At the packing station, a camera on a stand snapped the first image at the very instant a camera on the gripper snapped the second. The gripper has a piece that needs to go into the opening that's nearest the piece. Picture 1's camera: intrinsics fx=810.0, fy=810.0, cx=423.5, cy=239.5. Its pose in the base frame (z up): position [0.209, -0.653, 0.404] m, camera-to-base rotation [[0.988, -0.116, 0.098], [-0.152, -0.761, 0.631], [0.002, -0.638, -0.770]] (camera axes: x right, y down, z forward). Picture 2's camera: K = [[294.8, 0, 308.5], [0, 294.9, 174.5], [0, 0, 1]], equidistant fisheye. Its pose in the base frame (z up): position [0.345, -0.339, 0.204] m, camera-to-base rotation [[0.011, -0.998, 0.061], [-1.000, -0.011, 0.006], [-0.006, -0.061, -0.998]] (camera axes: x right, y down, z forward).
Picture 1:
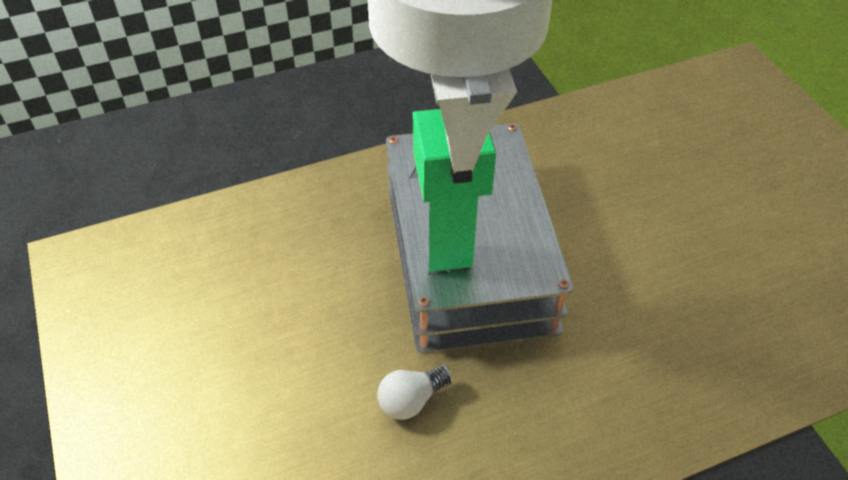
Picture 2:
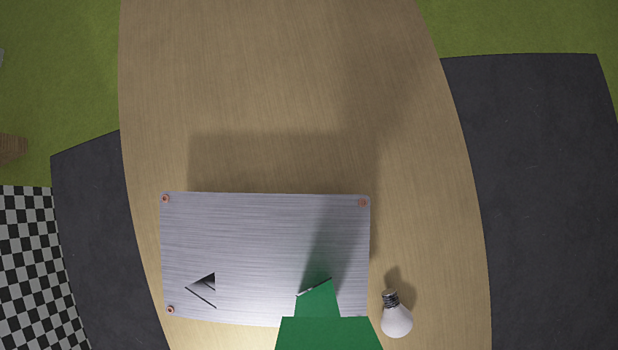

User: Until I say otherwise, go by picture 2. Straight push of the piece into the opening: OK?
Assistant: Yes. It's lined up and straight, so guide it straight in.
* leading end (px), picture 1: [448, 259]
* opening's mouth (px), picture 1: [448, 261]
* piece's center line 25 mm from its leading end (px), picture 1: [449, 233]
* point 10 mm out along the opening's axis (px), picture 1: [449, 251]
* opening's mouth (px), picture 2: [319, 296]
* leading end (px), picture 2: [319, 297]
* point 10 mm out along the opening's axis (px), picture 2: [319, 301]
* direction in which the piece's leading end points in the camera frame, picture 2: [0.01, 0.06, 1.00]
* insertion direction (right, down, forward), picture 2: [0.01, 0.06, 1.00]
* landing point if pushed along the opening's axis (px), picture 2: [319, 296]
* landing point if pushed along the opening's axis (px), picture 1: [448, 261]
